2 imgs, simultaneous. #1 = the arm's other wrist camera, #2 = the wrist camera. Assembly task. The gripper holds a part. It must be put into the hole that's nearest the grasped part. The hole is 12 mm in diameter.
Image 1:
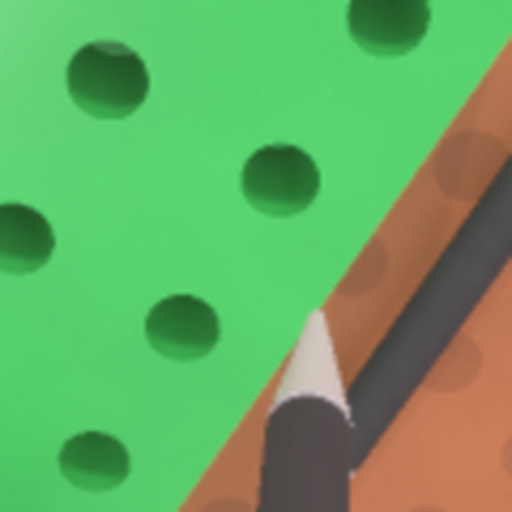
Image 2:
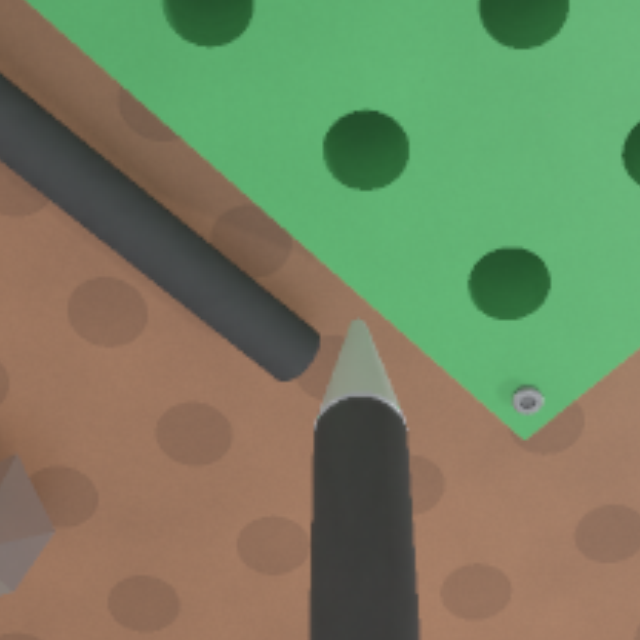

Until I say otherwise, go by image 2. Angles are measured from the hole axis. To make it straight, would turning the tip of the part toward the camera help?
Yes
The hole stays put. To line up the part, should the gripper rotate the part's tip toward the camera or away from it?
Rotate the tip 4° toward the camera.
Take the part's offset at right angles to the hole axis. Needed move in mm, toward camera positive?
3.7 mm
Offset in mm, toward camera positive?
-3.7 mm
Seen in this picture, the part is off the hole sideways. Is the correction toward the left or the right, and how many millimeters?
Toward the right, 1.7 mm
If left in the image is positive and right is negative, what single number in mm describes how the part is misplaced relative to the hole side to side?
+1.7 mm
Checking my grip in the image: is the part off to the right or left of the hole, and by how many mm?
Left, 1.7 mm
